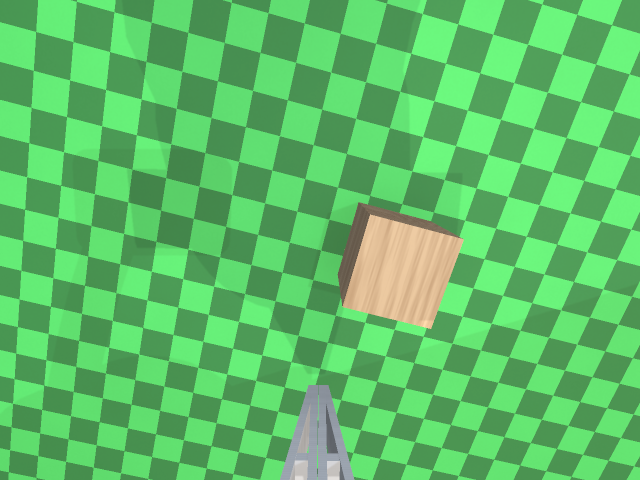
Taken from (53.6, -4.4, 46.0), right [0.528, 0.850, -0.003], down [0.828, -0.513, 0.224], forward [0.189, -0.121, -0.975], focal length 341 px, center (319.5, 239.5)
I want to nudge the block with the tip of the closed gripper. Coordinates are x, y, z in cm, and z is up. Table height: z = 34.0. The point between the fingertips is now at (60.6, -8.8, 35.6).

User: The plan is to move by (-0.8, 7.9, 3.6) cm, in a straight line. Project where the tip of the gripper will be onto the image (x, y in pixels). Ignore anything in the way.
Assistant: (608, 323)

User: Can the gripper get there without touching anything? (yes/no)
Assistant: yes
